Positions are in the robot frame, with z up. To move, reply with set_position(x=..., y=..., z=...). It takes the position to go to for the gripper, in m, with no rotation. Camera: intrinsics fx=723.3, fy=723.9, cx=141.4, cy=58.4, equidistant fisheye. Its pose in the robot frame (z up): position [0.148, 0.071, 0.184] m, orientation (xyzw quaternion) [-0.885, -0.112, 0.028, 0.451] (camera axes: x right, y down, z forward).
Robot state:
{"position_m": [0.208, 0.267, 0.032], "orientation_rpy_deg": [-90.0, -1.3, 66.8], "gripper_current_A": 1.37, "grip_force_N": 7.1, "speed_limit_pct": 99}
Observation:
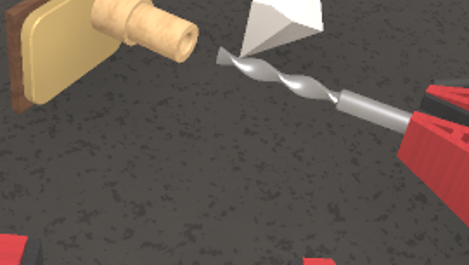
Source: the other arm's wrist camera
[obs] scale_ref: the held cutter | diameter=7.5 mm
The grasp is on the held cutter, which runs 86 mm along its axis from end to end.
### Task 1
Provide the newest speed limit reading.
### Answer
99%
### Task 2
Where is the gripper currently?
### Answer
[0.208, 0.267, 0.032]
